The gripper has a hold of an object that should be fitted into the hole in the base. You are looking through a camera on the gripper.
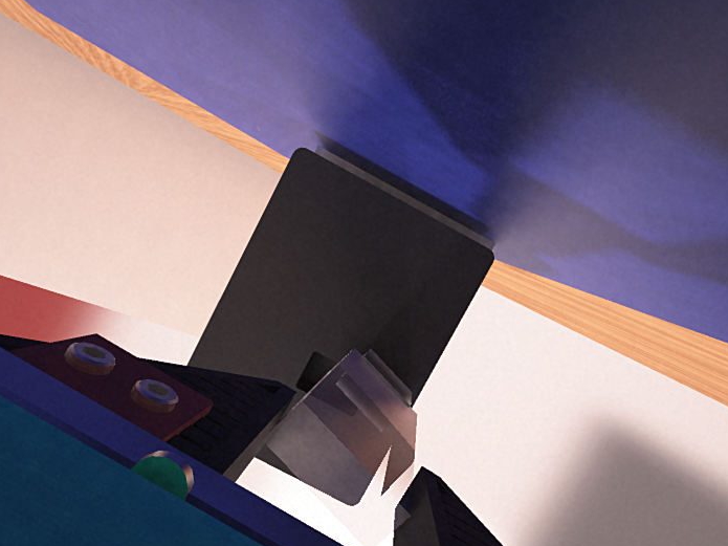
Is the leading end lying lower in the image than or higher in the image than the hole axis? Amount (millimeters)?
Higher, 0.9 mm

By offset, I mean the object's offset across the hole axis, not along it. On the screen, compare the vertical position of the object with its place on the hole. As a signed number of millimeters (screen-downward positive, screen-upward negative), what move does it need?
+0.9 mm

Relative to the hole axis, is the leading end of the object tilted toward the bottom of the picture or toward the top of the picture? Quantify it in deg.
Down, 1 deg

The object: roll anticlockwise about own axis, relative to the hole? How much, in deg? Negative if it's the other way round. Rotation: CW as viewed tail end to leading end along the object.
-18

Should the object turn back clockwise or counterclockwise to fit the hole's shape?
counterclockwise

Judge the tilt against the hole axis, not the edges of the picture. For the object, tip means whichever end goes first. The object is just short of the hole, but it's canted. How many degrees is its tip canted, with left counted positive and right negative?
-3°

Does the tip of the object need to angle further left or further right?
Further left

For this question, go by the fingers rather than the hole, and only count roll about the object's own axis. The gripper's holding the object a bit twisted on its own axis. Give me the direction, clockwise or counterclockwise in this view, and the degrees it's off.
Clockwise, 15°

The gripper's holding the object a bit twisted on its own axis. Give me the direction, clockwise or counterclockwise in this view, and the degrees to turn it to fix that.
Counterclockwise, 15°

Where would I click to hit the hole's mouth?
[333, 384]

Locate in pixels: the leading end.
[378, 382]

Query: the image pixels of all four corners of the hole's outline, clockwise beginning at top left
[313, 350], [372, 381], [353, 417], [294, 386]

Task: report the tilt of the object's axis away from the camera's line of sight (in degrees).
14 deg

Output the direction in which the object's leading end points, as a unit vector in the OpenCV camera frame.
[0.05, -0.08, 1.00]

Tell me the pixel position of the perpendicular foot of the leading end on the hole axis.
[333, 384]

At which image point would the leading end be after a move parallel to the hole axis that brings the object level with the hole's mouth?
[378, 381]
